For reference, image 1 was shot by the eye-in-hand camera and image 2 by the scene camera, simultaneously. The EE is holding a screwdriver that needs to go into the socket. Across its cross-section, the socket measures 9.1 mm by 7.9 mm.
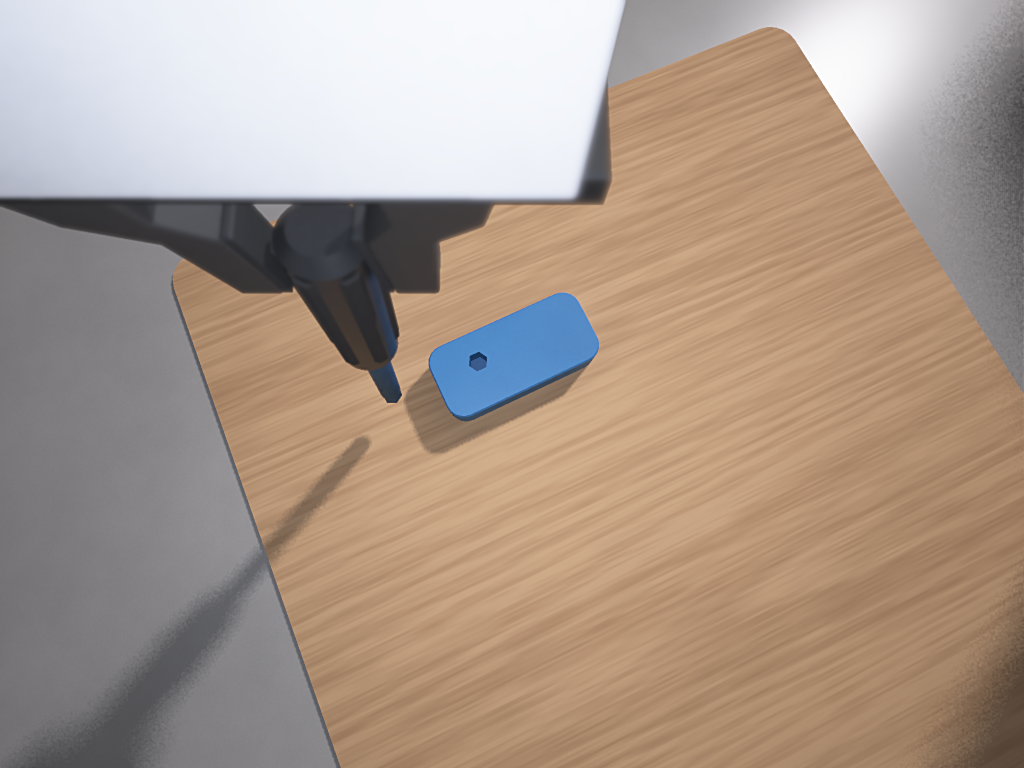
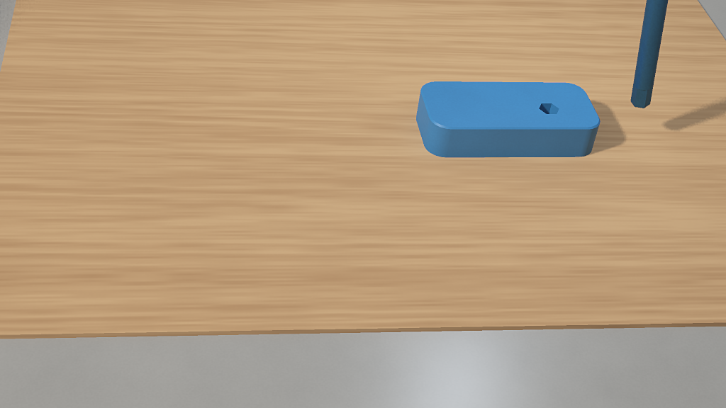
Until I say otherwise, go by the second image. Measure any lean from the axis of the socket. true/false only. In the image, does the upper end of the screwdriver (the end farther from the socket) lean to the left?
true

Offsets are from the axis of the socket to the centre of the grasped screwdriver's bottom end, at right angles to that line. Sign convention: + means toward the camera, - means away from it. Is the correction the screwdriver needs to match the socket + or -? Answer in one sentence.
The correction is +.

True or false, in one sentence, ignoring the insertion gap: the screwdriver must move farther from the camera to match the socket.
False, it must not move farther from the camera.

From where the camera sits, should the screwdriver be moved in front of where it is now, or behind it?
in front

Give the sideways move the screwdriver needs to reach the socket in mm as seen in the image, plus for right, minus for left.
-36.5 mm

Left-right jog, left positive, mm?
36.5 mm

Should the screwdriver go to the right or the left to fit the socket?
It should go to the left.

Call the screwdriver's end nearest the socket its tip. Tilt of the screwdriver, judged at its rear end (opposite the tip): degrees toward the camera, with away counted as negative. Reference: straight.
3°

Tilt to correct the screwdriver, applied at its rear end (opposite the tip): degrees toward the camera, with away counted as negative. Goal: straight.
-3°
